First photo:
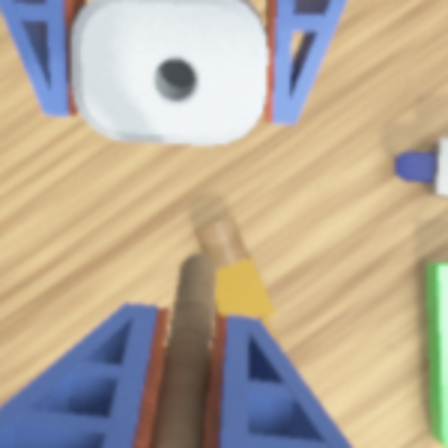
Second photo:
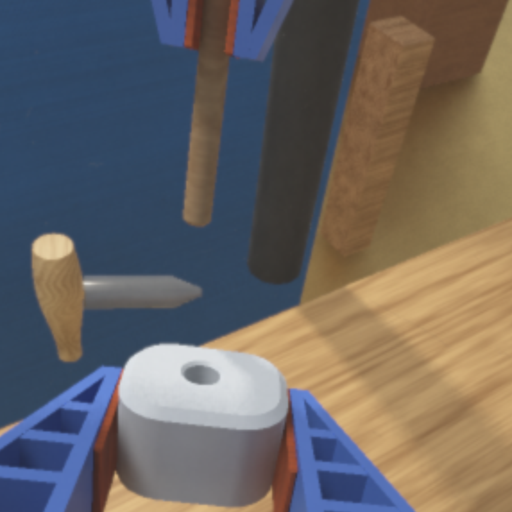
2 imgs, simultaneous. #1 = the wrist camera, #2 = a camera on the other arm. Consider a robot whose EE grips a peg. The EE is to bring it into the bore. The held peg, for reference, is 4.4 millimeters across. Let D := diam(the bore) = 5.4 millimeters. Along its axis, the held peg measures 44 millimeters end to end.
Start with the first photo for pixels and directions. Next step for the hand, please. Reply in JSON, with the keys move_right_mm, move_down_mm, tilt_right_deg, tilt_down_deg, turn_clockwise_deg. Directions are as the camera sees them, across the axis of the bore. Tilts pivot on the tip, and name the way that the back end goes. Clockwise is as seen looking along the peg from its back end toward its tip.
{"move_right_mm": -2.9, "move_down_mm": -19.8, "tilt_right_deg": 1, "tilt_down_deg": -3, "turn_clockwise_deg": 0}
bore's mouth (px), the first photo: (174, 80)
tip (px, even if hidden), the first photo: (198, 269)
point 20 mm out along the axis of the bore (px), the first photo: (163, 108)
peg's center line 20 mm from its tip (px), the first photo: (189, 341)
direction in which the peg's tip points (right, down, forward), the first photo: [-0.04, -0.39, 0.92]
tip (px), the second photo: (196, 223)
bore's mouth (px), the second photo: (202, 372)
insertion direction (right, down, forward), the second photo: [-0.14, 0.83, 0.54]
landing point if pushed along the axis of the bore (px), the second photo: (188, 306)
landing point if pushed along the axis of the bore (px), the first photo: (202, 233)
